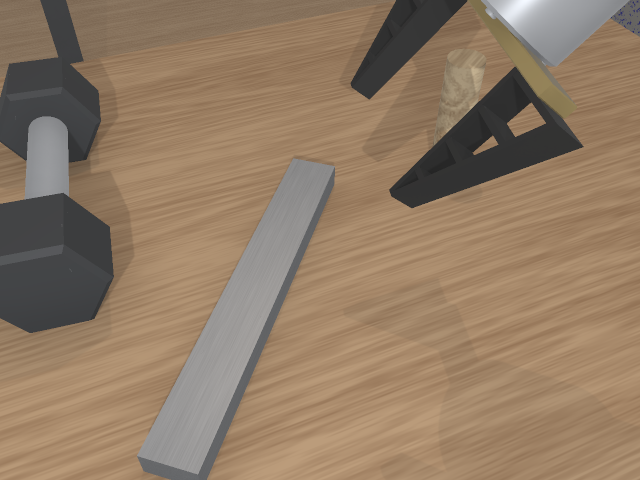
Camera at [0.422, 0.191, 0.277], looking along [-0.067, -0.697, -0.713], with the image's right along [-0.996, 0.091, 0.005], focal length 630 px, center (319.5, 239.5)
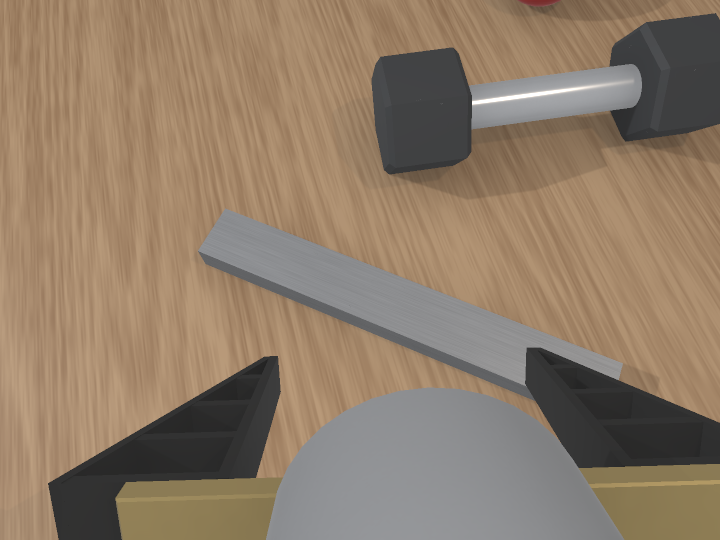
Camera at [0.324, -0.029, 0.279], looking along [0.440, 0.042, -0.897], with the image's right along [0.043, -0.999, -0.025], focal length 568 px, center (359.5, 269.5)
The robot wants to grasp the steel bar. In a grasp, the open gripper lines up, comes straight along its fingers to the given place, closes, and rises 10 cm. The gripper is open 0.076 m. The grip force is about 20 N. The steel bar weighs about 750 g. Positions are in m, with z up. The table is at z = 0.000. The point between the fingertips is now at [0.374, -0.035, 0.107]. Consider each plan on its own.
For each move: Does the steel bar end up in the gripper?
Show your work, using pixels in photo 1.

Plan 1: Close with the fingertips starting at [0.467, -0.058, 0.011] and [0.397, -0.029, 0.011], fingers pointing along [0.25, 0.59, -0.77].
Open fingertips: [199, 261] and [326, 292]
Their height above the table: 0.011 m
Way in: clear.
The fingers overlap it by 0.011 m from their tips.
Width at the pads: 0.028 m
Once gripped, the pads press on it head-on.
Weight: about 750 g
Center of mass: [257, 290]
The pads can hold that.
Answer: Yes

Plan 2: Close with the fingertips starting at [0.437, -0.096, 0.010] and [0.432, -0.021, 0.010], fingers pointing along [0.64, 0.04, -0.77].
Open fingertips: [250, 213] and [261, 309]
Their height above the table: 0.010 m
Way in: a finger hits the steel bar at [268, 205].
Answer: No

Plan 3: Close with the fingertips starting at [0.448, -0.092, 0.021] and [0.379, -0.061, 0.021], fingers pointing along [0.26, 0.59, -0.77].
Open fingertips: [230, 207] and [352, 236]
Their height above the table: 0.021 m
Way in: clear.
Between the pads: nothing. They close 0.002 m short of it.
Answer: No
